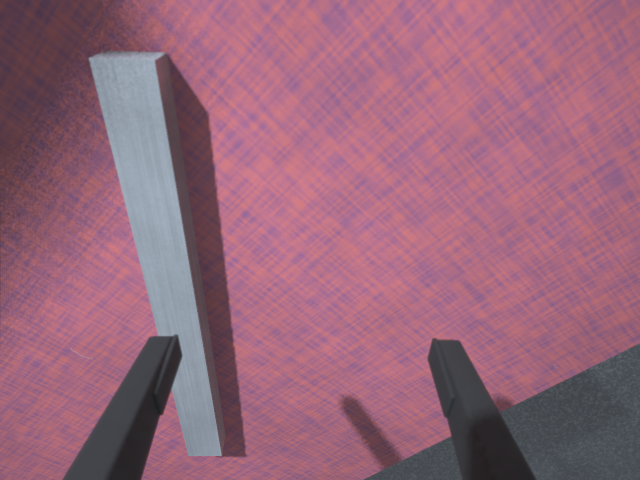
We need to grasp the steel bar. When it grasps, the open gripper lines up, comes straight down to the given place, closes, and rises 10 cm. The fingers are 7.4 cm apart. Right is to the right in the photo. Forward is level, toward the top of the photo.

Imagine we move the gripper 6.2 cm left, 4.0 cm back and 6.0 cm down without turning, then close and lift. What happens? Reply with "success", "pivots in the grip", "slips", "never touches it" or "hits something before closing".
success

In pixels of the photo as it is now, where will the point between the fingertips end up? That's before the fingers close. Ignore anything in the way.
[177, 309]
